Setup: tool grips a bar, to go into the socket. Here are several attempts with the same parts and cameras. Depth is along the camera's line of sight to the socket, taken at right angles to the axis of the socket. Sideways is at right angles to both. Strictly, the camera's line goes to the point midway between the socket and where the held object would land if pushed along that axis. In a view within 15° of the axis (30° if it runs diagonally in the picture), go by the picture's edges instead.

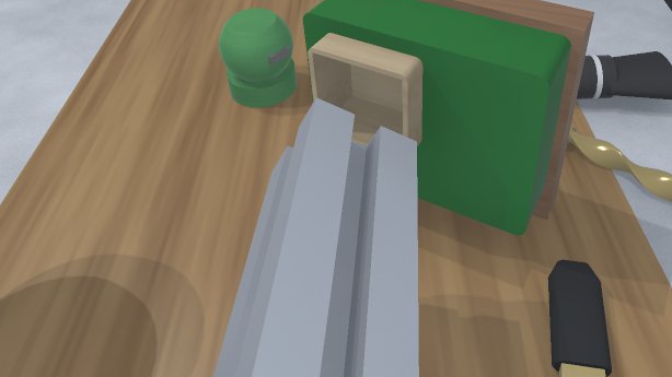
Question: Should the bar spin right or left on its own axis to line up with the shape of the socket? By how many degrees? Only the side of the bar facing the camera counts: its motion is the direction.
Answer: left, 29 degrees
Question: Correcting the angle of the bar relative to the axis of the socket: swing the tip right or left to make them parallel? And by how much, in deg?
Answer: right, 21 degrees
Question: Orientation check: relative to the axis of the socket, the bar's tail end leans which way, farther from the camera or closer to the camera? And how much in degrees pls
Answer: closer, 17 degrees
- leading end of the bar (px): x=343, y=156
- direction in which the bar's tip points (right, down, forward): [0.00, -0.55, 0.84]

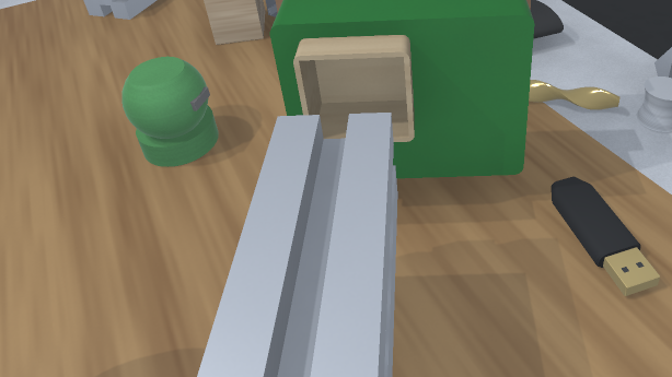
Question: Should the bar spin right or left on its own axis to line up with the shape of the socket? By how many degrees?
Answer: 0 degrees
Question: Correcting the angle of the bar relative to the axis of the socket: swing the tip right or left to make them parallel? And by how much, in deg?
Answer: 0 degrees
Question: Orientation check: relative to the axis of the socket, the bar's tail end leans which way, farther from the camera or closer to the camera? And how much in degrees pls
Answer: 0 degrees
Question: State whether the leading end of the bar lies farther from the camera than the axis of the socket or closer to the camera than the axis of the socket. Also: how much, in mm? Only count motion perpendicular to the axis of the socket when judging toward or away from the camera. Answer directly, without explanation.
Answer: farther, 4 mm
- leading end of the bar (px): x=340, y=156
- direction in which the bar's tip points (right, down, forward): [0.00, -0.55, 0.84]

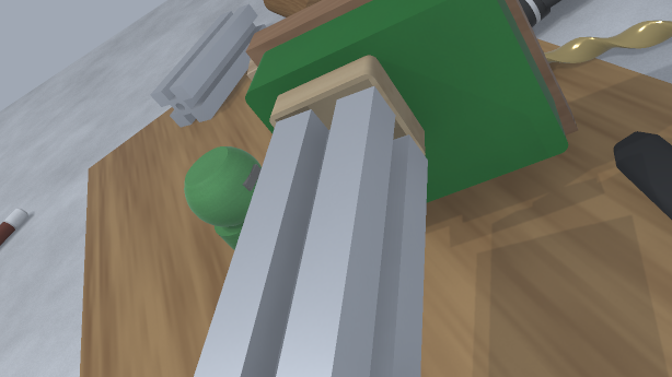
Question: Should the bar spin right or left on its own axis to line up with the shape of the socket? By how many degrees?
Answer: left, 1 degree
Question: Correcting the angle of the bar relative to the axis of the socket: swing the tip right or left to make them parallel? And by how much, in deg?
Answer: left, 1 degree
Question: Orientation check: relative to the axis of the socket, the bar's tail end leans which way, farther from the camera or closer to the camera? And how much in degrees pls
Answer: farther, 6 degrees
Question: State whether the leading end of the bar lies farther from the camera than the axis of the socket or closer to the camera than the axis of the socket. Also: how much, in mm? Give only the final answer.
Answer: closer, 6 mm
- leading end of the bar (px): x=353, y=141
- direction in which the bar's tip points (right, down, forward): [0.05, -0.62, 0.78]

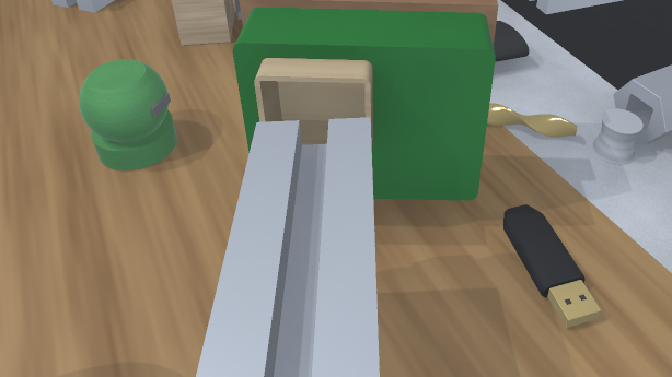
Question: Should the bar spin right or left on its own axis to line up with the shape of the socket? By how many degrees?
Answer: right, 1 degree
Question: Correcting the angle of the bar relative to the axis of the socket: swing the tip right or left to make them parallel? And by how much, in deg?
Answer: right, 4 degrees
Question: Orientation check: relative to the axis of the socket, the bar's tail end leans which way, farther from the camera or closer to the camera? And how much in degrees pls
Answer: closer, 3 degrees
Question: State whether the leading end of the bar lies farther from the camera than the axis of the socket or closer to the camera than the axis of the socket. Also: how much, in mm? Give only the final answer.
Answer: closer, 2 mm
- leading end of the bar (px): x=318, y=162
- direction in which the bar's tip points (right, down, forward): [-0.08, -0.52, 0.85]

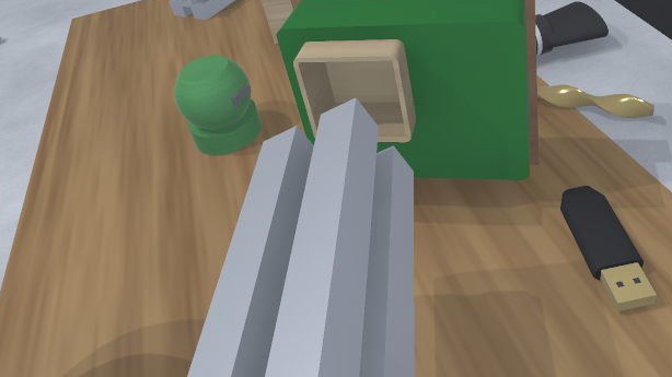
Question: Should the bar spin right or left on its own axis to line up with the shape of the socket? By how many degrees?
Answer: right, 22 degrees
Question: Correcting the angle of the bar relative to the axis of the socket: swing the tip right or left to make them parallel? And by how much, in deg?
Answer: right, 9 degrees
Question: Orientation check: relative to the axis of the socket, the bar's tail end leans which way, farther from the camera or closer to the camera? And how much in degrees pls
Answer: closer, 4 degrees
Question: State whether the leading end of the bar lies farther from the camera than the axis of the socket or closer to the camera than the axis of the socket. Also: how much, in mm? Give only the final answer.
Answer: closer, 4 mm
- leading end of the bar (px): x=339, y=156
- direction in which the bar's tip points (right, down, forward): [0.00, -0.55, 0.84]

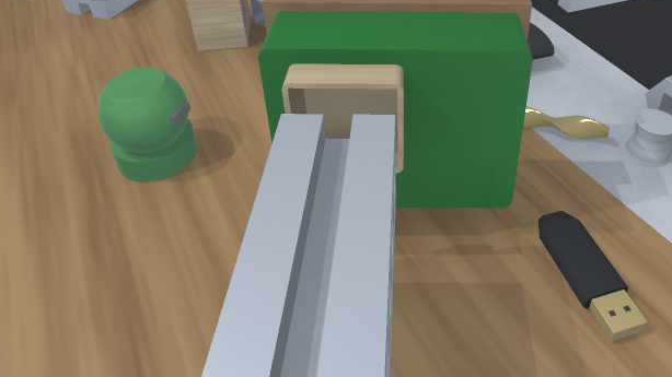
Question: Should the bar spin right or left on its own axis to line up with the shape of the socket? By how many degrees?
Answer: 0 degrees
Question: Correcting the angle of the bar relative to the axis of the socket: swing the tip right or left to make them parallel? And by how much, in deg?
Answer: 0 degrees
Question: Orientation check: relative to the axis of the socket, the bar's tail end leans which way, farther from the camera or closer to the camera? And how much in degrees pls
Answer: 0 degrees
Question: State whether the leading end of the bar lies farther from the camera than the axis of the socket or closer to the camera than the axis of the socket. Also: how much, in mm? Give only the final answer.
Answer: 0 mm
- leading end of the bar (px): x=341, y=156
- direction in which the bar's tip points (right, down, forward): [0.00, -0.55, 0.84]

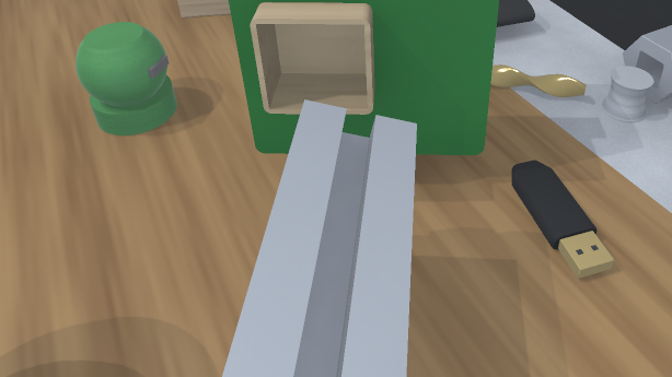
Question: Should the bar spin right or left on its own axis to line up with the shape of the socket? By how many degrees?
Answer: left, 14 degrees
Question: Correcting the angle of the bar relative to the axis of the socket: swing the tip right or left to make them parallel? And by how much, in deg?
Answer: left, 1 degree
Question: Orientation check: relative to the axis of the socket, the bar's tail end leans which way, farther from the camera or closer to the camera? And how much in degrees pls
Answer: farther, 2 degrees
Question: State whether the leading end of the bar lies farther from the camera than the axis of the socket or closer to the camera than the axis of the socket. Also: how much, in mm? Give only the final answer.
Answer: farther, 9 mm
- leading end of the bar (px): x=350, y=152
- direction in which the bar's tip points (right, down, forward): [0.04, -0.57, 0.82]

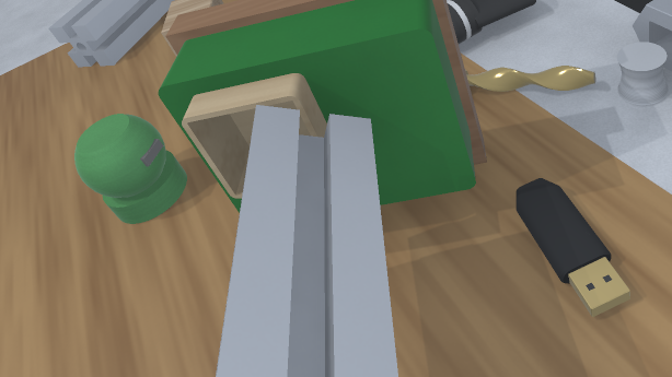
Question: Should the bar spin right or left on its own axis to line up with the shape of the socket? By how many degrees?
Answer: left, 30 degrees
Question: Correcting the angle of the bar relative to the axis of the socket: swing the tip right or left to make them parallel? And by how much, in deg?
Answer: right, 6 degrees
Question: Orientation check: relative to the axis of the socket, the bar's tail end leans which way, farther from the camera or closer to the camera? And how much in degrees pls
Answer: closer, 4 degrees
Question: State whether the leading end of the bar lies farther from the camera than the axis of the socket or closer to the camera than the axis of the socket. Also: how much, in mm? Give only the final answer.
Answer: closer, 6 mm
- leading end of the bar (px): x=305, y=153
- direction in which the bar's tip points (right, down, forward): [-0.13, -0.56, 0.82]
